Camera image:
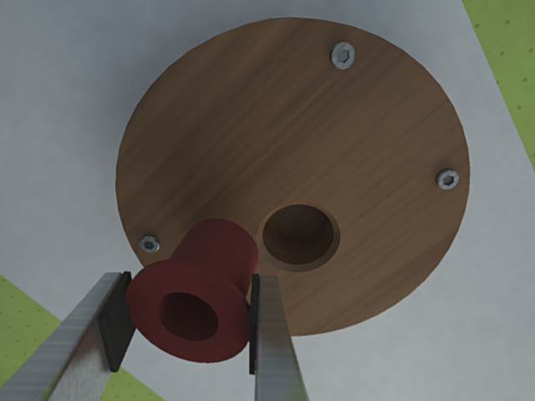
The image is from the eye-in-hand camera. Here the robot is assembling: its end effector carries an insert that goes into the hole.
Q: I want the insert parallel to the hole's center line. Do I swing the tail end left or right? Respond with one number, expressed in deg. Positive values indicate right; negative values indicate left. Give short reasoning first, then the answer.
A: Leading end at [221, 251]
20 mm back along its center line: [199, 294]
If it were straight, that would be at [212, 294]
The difference has a component of 13.6 px left
At about 3.68 px/mm, that's 13.6 / 3.68 = 3.7 mm
Its tail end leans asin(3.7 / 20) = 11° that way, so its leading end points right
Answer: 11

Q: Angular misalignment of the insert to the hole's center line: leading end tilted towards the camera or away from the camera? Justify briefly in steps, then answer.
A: Leading end at [221, 251]
20 mm back along its center line: [199, 294]
If it were straight, that would be at [212, 294]
The difference has a component of 1.5 px away from the camera
At about 2.85 px/mm, that's 1.5 / 2.85 = 0.5 mm
Its tail end leans asin(0.5 / 20) = 1° that way, so its leading end points towards the camera
Answer: Towards

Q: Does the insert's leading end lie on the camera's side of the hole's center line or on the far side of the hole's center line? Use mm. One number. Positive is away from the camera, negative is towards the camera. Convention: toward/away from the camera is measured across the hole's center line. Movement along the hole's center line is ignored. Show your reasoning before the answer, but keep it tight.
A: Leading end at [221, 251], hole at [298, 238]
Gap along the axis ≈ 10.3 mm
Pushed straight in, it lands at [224, 234]
Its miss has a component of 2.1 px towards the camera
Scale that way ≈ 2.44 px/mm
Offset = 2.1 / 2.44 = 0.9 mm
Answer: -0.9

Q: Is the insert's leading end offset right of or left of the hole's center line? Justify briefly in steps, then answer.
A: Leading end at [221, 251], hole at [298, 238]
Gap along the axis ≈ 10.3 mm
Pushed straight in, it lands at [224, 234]
Its miss has a component of 73.9 px left
Scale that way ≈ 2.89 px/mm
Offset = 73.9 / 2.89 = 25.6 mm
Answer: Left
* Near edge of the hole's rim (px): [301, 207]
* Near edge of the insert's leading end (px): [220, 218]
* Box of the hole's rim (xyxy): [262, 207, 334, 267]
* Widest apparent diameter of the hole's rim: 72 px
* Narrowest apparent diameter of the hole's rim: 60 px
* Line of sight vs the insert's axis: 40°
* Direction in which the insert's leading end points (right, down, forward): [0.19, -0.46, 0.87]
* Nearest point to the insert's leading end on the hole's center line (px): [300, 256]
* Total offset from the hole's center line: 25.6 mm
